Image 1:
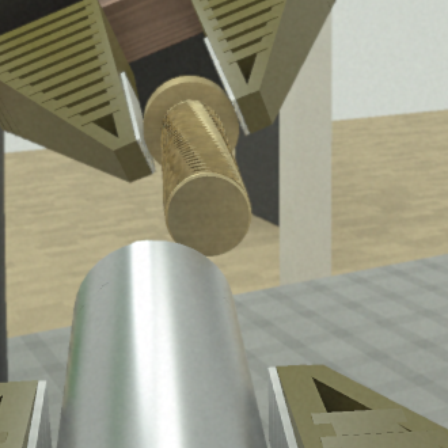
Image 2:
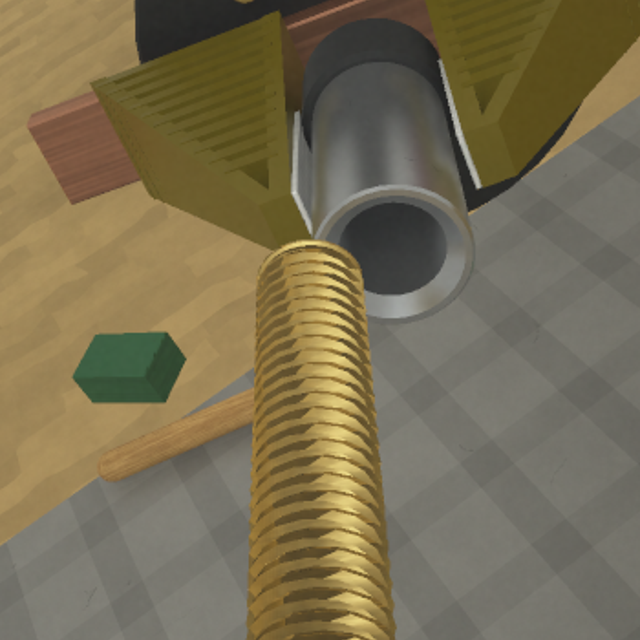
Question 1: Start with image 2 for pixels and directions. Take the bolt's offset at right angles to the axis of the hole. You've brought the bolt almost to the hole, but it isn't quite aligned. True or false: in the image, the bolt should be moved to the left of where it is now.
False
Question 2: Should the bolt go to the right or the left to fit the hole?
It should go to the right.
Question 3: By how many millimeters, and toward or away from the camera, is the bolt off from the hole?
4.7 mm toward the camera.
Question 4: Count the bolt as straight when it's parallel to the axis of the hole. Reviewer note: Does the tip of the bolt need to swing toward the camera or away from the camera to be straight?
The tip needs to swing 6.5° away from the camera.
